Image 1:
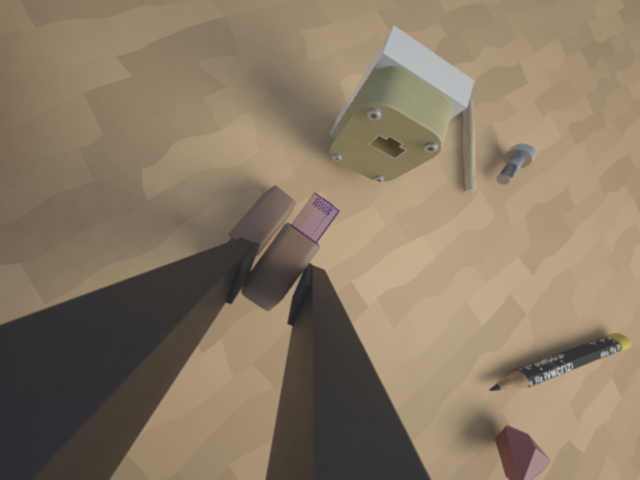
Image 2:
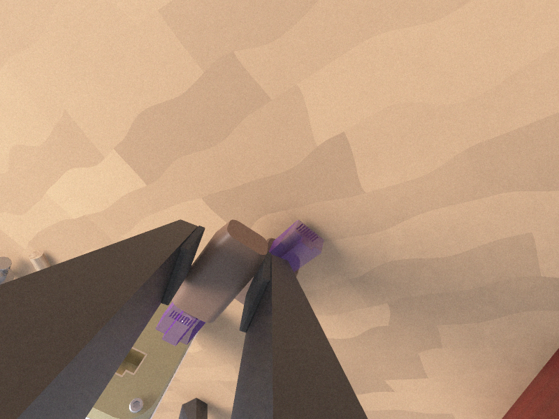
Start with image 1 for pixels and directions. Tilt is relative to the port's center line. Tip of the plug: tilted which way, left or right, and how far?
16° to the right
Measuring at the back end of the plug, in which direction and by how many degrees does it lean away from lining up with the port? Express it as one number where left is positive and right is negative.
+16°
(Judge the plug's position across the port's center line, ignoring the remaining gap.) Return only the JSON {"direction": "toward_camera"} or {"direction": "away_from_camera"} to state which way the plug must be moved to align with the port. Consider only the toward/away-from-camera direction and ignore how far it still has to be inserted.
{"direction": "away_from_camera"}
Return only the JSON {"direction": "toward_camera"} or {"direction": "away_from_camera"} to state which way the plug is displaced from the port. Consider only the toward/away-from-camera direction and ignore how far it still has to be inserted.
{"direction": "toward_camera"}
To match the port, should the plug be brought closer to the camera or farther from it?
Farther
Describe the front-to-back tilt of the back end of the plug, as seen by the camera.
Leaning away from the camera
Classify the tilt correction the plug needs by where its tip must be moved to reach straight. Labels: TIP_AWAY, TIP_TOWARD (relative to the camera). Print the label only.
TIP_AWAY
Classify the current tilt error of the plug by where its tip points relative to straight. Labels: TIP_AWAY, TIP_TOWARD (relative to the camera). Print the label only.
TIP_TOWARD
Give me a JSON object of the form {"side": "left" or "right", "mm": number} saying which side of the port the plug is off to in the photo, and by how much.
{"side": "left", "mm": 15.0}
